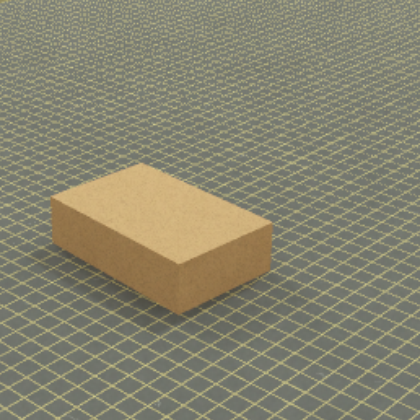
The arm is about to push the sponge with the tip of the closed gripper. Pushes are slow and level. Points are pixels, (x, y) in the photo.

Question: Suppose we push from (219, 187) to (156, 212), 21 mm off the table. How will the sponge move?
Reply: It slides, and turns counterclockwise by about 25° (seen from above).
